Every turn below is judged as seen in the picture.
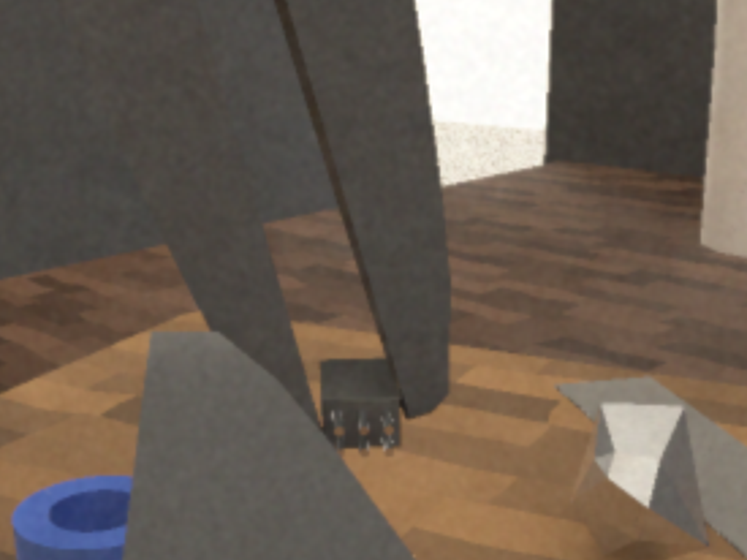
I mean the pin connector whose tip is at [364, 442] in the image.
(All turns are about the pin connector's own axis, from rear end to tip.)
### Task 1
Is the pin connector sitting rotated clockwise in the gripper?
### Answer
yes

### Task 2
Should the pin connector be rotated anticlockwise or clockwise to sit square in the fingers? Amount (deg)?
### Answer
13 deg anticlockwise
